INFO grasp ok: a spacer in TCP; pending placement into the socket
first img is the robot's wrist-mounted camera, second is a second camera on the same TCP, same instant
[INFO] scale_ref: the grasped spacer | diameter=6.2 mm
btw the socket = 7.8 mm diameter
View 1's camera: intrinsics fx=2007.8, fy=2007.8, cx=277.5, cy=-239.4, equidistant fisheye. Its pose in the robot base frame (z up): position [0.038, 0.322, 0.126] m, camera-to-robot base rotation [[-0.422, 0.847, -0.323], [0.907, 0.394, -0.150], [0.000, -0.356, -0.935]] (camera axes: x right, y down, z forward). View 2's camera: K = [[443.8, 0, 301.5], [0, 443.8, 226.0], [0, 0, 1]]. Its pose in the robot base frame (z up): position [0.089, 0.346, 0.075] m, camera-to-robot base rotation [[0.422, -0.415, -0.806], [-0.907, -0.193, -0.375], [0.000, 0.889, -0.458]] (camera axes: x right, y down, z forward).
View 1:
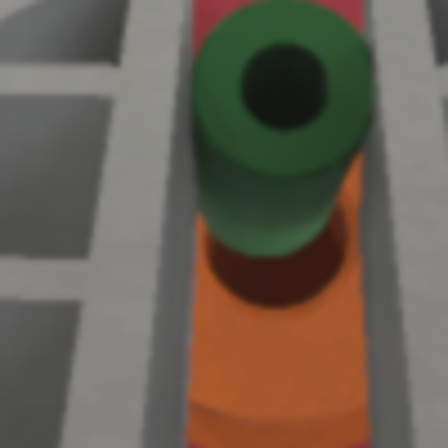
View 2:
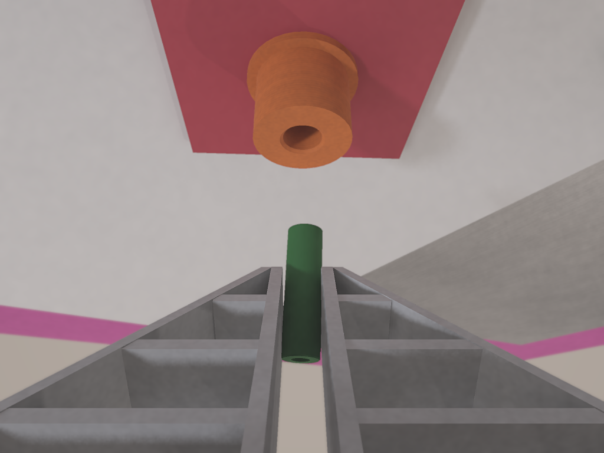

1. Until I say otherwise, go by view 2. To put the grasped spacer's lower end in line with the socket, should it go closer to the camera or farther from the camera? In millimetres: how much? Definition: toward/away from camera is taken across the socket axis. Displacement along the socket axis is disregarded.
0 mm
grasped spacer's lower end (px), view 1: (264, 185)
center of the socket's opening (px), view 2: (302, 140)
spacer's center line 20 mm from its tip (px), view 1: (282, 98)
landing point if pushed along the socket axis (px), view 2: (305, 138)

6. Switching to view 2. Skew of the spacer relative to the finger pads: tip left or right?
right

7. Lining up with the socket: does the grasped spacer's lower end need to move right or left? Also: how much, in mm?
0 mm

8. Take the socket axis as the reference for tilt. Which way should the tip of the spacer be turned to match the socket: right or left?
Left
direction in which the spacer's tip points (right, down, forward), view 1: [-0.04, 0.35, 0.94]
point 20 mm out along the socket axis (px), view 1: (275, 177)
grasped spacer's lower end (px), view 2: (305, 231)
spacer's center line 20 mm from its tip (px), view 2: (301, 346)
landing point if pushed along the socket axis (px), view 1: (266, 243)
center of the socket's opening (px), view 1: (275, 235)

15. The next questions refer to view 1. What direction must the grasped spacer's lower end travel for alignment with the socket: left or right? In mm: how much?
0 mm

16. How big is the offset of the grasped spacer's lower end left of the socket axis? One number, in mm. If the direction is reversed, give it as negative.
0
